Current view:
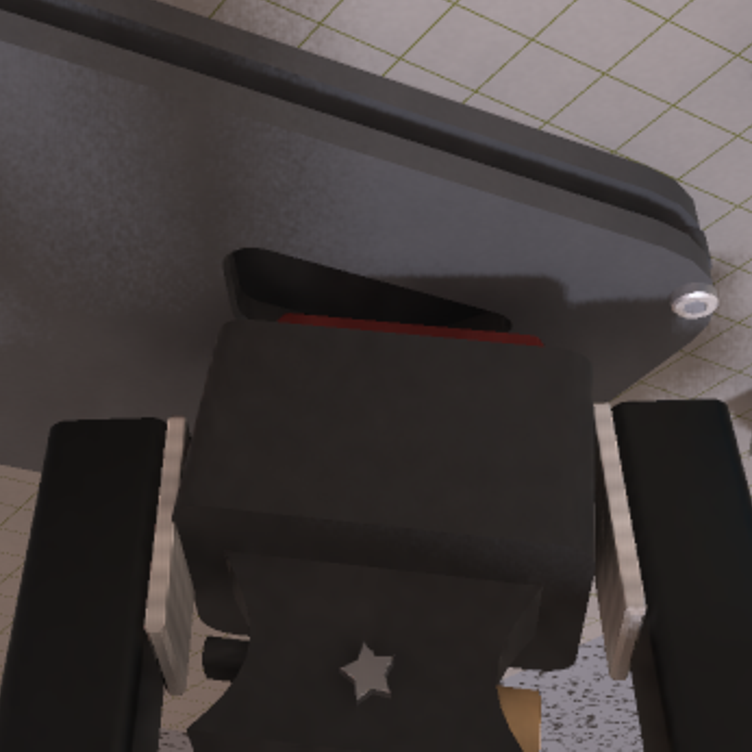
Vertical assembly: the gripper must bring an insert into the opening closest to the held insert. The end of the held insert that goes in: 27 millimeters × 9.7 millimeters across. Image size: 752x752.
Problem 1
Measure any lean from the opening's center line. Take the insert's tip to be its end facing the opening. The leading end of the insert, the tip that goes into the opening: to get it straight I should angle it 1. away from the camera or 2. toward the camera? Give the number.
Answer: 2

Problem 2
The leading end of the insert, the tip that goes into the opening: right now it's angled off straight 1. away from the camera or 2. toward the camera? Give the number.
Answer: 1

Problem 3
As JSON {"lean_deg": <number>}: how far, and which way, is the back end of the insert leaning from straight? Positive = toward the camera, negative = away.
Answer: {"lean_deg": 3}

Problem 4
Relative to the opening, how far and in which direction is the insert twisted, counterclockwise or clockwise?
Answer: It's twisted 29° counterclockwise.

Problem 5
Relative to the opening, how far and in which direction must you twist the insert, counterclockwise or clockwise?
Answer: Twist it 29° clockwise.

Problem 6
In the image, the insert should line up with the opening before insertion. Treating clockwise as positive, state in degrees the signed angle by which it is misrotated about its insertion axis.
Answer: -29°

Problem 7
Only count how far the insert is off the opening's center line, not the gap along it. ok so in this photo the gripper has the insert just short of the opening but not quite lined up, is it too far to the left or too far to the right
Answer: too far to the right

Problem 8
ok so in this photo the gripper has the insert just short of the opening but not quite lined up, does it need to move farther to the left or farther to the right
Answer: farther to the left

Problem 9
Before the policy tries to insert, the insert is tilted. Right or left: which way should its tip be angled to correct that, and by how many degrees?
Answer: Left, 7 degrees

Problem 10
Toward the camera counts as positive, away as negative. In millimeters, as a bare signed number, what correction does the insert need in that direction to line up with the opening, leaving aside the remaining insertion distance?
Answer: 3
